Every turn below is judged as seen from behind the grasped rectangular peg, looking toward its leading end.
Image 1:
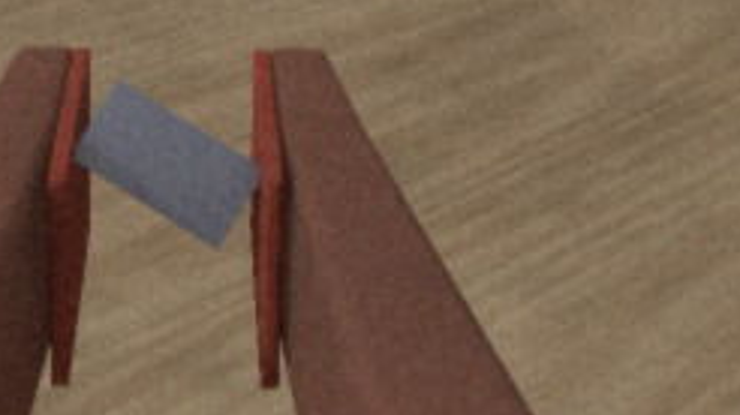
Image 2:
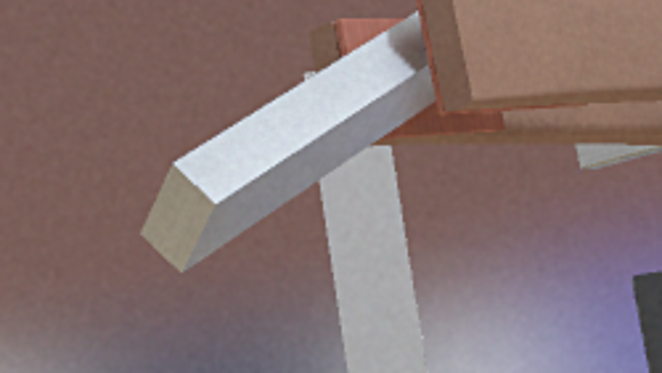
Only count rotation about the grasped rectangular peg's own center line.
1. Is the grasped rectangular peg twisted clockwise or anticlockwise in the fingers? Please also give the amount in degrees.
31° clockwise
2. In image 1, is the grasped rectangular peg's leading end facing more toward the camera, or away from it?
away
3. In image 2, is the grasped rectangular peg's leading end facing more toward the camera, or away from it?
toward
